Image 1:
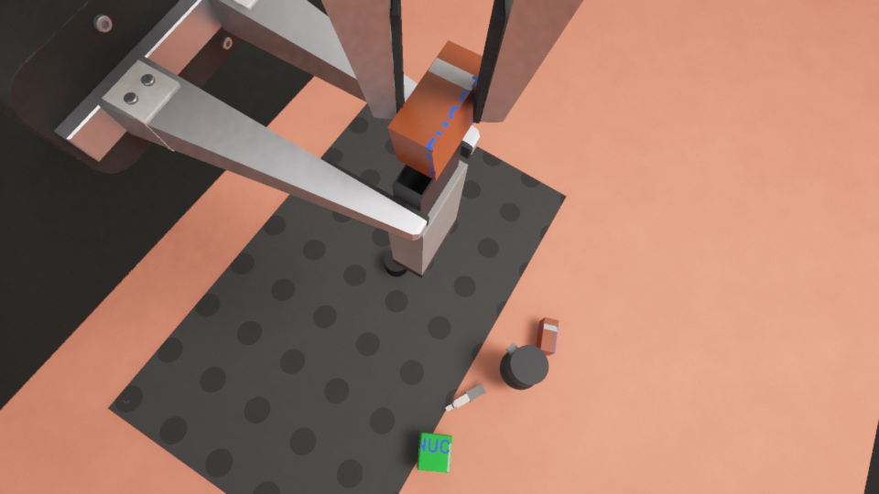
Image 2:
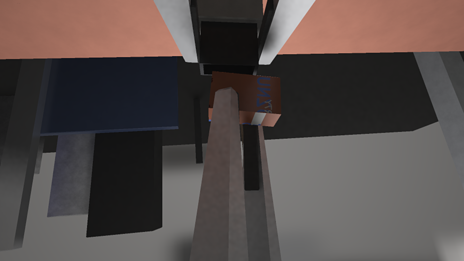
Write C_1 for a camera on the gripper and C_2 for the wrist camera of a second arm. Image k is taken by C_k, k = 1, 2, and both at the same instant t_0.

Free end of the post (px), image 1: (428, 157)
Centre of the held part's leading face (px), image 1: (443, 130)
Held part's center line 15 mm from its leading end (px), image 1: (440, 101)
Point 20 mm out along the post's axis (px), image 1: (430, 122)
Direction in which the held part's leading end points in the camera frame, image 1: [0.05, 0.27, 0.96]
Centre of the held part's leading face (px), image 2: (244, 82)
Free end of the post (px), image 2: (228, 70)
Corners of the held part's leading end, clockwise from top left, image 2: (212, 70), (280, 77), (272, 92), (212, 86)
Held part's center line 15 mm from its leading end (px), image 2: (243, 110)
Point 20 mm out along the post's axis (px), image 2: (228, 108)
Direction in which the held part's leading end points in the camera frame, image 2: [0.05, -0.92, 0.38]
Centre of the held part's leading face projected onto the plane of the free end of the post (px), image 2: (244, 71)
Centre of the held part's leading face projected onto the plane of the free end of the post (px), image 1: (442, 140)

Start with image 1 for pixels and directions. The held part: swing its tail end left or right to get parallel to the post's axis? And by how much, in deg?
Right, 5 deg

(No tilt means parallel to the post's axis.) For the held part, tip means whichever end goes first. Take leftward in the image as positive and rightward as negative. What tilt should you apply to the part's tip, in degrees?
5°

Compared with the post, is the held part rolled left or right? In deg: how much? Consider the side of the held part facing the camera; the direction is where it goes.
Left, 1 deg

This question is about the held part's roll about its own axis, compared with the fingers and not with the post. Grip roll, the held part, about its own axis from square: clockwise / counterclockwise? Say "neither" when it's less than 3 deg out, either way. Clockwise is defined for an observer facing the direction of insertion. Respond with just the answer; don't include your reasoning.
Clockwise

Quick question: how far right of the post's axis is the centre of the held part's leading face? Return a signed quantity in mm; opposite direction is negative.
4

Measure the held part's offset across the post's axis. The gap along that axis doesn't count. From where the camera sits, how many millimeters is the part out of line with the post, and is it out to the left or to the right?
4 mm, to the right

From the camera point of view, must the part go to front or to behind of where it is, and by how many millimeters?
To front, 7 mm

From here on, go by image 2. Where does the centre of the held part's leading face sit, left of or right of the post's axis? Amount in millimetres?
Right, 7 mm
